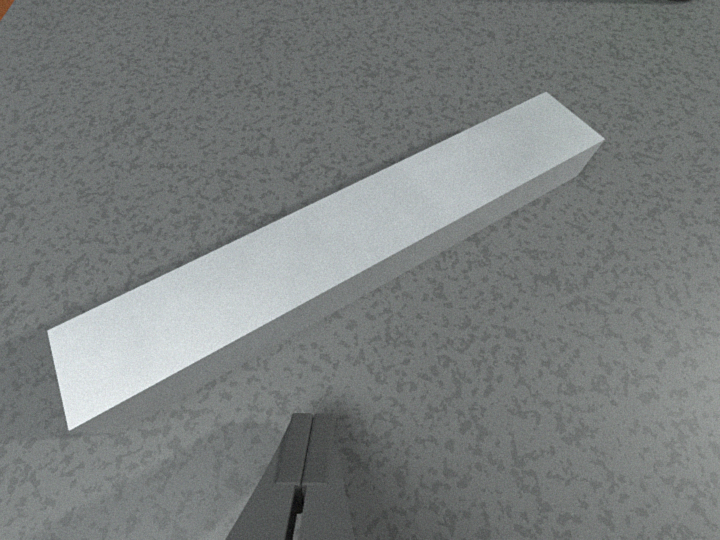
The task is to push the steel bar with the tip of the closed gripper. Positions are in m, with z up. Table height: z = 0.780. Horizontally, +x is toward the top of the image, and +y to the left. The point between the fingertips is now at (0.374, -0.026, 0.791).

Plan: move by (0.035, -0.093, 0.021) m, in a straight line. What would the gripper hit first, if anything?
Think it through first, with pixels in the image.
Path of the gripper's tip: (314, 426) to (574, 314)
Height above the table: 0.011 m to 0.032 m
Nothing is in the way.
Answer: Nothing

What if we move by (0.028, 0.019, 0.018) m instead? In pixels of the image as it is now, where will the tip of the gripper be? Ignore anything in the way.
(260, 338)

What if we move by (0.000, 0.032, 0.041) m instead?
(176, 417)

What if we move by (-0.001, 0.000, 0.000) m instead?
(314, 430)
